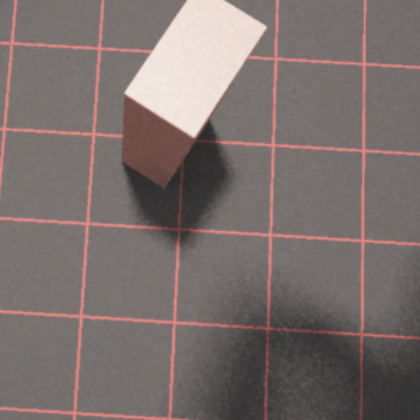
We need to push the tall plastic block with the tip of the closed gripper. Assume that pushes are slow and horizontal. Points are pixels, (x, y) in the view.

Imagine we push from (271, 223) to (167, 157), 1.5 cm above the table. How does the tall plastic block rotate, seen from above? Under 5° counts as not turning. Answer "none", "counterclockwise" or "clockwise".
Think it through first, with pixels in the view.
In the view, it goes mostly left.
The center of mass is at (177, 109). Projected to the push's height, it's at (168, 131).
The push's line passes below the center of mass.
Pushing left, below the center of mass, turns it clockwise.
Answer: clockwise
